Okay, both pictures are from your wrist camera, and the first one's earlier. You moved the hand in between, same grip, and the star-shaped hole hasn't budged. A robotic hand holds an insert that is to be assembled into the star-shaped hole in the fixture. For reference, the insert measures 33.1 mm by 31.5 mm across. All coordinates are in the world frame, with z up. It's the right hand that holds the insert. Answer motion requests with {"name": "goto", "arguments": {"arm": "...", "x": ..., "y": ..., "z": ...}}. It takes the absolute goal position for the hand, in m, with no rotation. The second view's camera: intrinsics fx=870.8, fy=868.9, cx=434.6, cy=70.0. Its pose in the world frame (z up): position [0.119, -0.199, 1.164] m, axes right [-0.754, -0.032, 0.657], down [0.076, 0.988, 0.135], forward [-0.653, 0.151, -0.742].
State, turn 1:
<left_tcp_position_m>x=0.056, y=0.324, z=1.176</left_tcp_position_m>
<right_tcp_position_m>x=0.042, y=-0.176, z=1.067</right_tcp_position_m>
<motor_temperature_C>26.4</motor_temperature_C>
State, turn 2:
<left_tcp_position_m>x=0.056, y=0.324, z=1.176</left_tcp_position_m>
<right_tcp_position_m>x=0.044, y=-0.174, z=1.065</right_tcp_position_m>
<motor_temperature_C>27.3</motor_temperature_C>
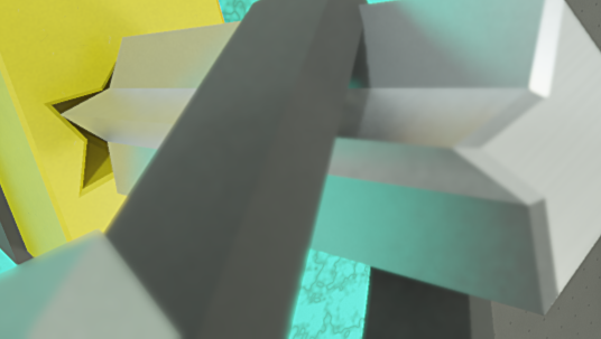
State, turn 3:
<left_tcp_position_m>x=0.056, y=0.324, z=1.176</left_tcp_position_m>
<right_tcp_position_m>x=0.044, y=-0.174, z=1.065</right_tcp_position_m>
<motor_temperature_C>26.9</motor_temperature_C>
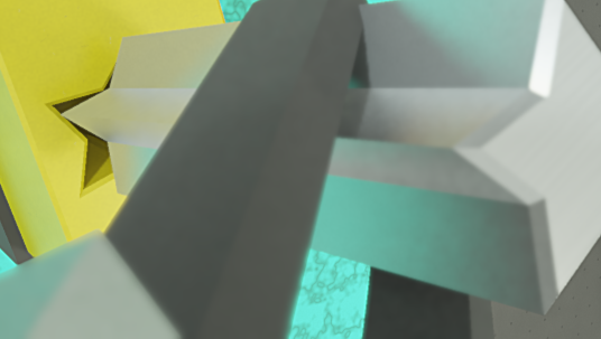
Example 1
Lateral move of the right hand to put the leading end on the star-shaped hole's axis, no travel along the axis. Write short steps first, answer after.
Now at x=0.044, y=-0.174, z=1.065
Move by x=-0.001, y=0.004, z=0.000
x: 0.044 - 0.001 = 0.043
y: -0.174 + 0.004 = -0.170
z: 1.065 + 0.000 = 1.065
Final answer: {"name": "goto", "arguments": {"arm": "right", "x": 0.043, "y": -0.170, "z": 1.065}}
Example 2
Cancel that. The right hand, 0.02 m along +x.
{"name": "goto", "arguments": {"arm": "right", "x": 0.064, "y": -0.174, "z": 1.065}}
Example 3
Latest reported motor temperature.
26.9 C
